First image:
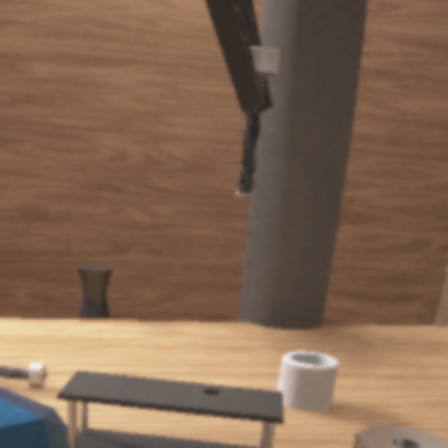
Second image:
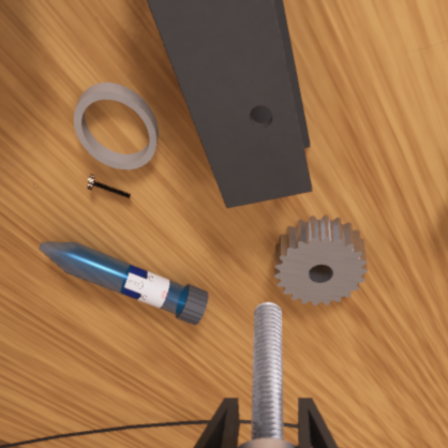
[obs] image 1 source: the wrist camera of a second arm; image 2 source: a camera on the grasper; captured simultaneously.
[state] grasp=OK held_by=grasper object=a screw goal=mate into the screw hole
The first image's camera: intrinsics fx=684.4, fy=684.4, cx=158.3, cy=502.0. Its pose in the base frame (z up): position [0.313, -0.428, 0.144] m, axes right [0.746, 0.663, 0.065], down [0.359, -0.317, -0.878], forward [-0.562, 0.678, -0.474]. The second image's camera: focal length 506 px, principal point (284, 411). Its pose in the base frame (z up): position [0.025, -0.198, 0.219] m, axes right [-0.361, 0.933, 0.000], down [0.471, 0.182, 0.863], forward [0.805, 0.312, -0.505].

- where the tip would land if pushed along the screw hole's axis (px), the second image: (271, 128)
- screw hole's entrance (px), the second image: (261, 117)

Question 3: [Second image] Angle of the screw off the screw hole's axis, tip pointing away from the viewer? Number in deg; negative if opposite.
1

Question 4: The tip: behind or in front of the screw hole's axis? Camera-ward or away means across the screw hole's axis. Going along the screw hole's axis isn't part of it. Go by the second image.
behind

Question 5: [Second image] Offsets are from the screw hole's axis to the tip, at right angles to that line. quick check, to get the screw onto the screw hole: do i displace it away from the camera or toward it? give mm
toward the camera, 4.0 mm
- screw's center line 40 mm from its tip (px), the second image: (267, 436)
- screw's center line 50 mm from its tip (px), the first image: (259, 56)
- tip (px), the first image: (244, 195)
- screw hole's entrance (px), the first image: (211, 392)
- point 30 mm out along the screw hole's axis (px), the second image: (259, 168)

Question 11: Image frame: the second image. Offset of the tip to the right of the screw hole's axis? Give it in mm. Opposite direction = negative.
4.0

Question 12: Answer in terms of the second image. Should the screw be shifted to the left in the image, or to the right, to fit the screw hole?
It should be shifted to the left.
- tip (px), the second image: (267, 311)
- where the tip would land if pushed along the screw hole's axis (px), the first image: (222, 391)

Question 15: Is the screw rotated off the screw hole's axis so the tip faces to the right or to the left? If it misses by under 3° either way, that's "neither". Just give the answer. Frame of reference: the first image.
neither

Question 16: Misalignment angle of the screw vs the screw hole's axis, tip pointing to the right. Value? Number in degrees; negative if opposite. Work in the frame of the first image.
1
